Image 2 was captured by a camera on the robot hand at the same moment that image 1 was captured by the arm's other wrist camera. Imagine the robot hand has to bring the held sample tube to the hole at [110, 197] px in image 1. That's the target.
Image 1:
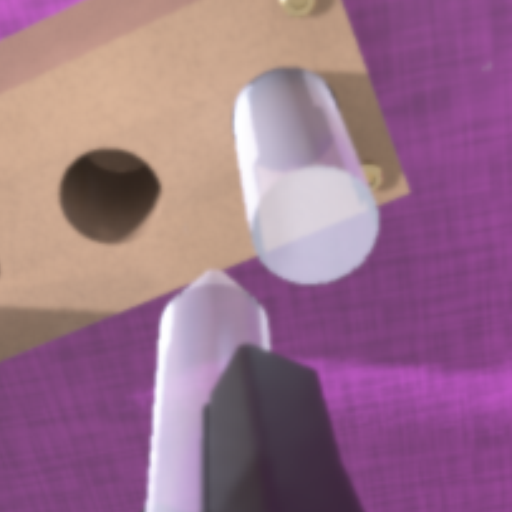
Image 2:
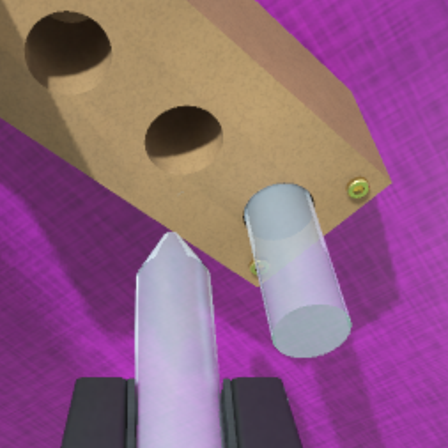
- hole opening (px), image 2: (183, 141)
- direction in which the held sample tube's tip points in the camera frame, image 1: [0.00, -0.58, 0.81]
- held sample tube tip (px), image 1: (214, 280)
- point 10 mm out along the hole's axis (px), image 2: (188, 169)
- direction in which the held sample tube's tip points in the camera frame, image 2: [0.00, -0.74, 0.67]
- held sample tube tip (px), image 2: (171, 238)
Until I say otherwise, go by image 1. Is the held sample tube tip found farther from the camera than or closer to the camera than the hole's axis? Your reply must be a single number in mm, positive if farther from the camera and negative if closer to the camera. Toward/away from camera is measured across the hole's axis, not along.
9.7
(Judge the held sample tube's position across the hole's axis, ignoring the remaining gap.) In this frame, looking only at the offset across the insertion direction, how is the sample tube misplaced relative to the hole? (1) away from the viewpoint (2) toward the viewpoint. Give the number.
1
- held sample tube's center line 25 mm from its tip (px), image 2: (174, 320)
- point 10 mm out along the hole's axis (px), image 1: (107, 224)
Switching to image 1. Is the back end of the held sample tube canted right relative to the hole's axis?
no
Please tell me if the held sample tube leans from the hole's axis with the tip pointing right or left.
right
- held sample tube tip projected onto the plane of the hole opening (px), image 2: (168, 215)
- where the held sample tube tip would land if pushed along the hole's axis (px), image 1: (213, 256)
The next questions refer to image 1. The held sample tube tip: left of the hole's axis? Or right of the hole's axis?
right
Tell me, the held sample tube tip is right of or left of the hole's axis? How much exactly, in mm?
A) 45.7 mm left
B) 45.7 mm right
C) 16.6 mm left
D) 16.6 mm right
D
